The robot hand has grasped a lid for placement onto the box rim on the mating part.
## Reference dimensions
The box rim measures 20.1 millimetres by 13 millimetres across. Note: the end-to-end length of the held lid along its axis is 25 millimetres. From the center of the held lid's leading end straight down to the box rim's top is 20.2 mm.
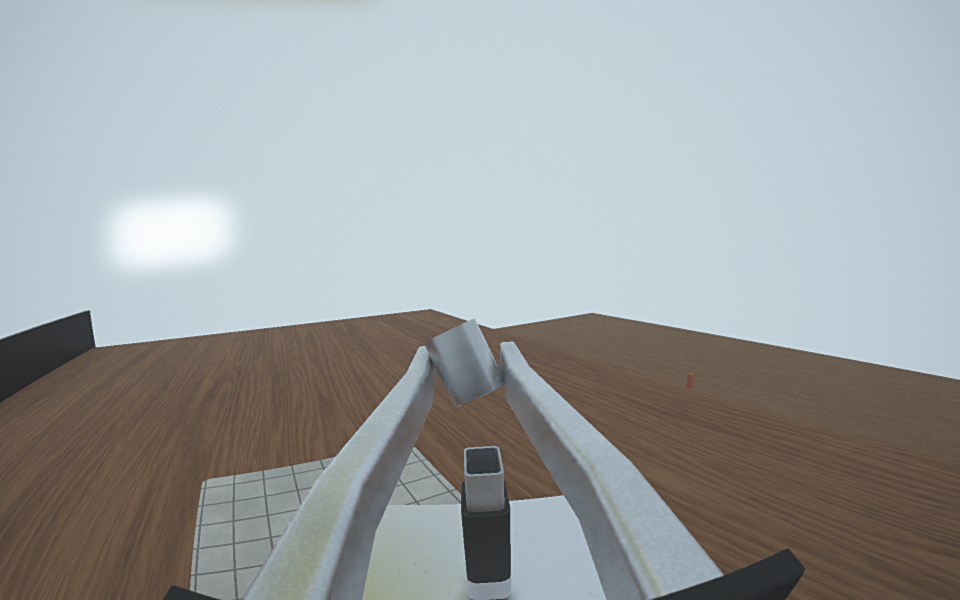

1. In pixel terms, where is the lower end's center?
(480, 390)
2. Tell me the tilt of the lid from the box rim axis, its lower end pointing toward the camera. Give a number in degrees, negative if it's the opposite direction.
11
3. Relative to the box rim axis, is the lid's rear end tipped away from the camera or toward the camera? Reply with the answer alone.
away
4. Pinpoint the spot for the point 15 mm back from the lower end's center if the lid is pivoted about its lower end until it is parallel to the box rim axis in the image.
(478, 351)
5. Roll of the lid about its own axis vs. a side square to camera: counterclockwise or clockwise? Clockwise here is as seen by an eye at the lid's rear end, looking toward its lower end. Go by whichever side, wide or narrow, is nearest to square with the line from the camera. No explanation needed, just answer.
clockwise
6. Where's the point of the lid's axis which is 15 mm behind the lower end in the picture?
(462, 354)
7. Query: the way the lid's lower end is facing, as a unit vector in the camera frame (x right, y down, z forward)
[0.44, 0.90, -0.05]
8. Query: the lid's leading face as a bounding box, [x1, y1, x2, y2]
[453, 374, 505, 409]
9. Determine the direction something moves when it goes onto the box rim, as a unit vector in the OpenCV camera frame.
[0.04, 0.99, 0.13]
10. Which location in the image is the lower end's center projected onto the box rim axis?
(480, 408)
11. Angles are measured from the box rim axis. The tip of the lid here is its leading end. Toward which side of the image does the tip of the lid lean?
Right
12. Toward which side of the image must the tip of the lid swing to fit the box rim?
Left
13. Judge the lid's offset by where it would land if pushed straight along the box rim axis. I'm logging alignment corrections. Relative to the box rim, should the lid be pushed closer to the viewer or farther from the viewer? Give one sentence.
It should be pushed closer to the viewer.
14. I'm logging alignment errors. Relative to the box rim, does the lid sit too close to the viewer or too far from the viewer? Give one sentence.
It sits too far from the viewer.
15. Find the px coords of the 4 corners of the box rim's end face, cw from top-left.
(463, 447), (498, 445), (504, 474), (464, 476)
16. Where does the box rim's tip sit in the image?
(482, 460)
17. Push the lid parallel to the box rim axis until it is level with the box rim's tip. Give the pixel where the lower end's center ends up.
(482, 438)
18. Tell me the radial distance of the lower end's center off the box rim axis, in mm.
17.1
